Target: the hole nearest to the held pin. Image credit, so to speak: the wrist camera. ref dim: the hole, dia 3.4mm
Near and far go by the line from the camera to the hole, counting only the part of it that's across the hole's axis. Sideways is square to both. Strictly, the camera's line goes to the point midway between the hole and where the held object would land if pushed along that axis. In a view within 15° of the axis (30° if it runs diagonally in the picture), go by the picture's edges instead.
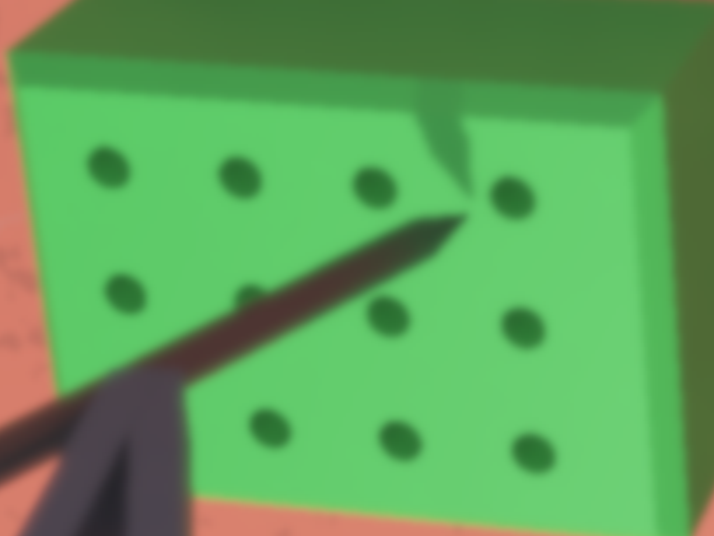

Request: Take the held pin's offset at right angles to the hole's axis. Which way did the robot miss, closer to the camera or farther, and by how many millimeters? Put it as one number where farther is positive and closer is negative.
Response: +2.6 mm
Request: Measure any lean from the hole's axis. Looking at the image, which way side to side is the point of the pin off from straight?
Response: Right
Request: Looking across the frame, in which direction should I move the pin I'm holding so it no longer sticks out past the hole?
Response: To the right.
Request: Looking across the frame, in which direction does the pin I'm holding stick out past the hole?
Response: To the left.
